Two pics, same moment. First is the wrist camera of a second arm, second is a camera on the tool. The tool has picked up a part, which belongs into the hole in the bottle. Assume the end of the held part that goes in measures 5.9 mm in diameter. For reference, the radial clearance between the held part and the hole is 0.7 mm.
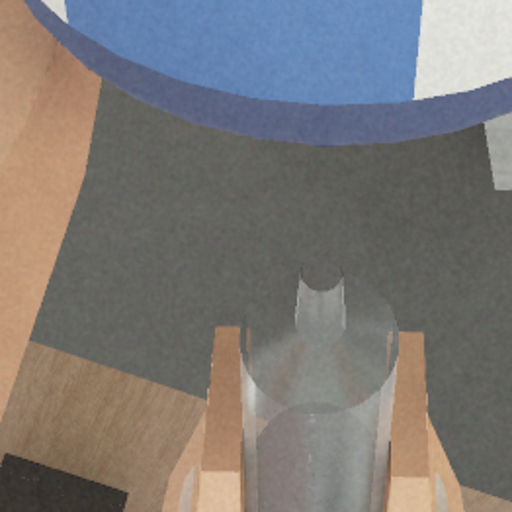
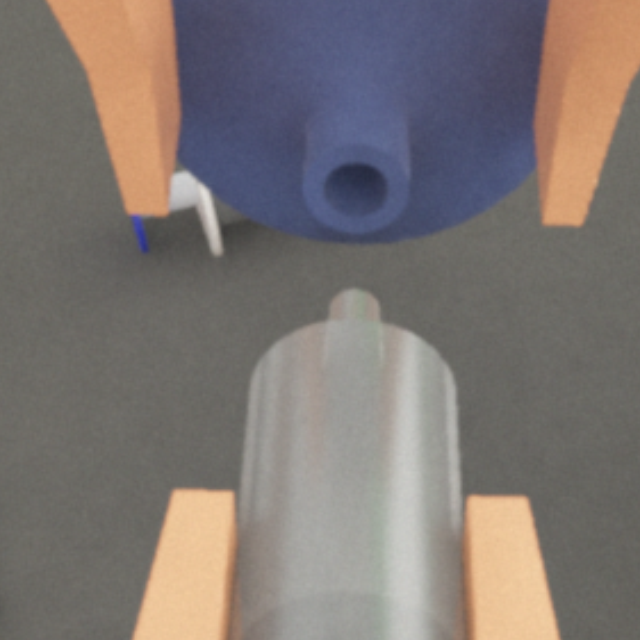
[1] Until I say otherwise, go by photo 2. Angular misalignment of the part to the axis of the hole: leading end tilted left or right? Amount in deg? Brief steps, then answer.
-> Leading end at [354, 308]
30 mm back along its center line: [349, 540]
If it were straight, that would be at [349, 540]
The difference has a component of 0.0 px right
At about 12.07 px/mm, that's 0.0 / 12.07 = 0.0 mm
Its rear end leans asin(0.0 / 30) = 0° that way
So: 0 degrees
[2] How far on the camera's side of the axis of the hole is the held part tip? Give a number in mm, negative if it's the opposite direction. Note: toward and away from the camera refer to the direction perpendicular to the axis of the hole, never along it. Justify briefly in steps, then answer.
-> Photo 2: leading end at [354, 308], hole at [356, 190]
Photo 1: leading end at [321, 272], hole at [326, 101]
Let g be the gap along the axis, d the offset away from photo 2's camera, and s the offset to the right in photo 2
s ≈ 0.1 mm
In photo 2 it looks 11.3 mm out along the axis: 0.57 g + 0.82 d = 11.3
In photo 1 it looks 18.7 mm out along the axis: 0.66 g - 0.75 d = 18.7
Solving: g = 24.6 mm, d = -3.3 mm
So: +3.3
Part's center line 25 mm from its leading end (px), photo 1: [317, 392]
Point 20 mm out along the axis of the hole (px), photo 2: [353, 305]
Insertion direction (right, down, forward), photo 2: [0.00, -0.72, 0.70]
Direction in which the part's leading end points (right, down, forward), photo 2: [0.00, -0.72, 0.70]
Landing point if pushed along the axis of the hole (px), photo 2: [357, 164]
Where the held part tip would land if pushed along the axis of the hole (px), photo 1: [326, 126]
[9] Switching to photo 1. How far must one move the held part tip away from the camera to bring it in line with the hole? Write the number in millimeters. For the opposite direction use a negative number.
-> +3.3
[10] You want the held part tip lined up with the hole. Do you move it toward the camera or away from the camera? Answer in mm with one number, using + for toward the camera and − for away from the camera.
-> -3.3
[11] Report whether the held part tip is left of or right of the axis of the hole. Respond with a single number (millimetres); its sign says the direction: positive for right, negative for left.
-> +0.1
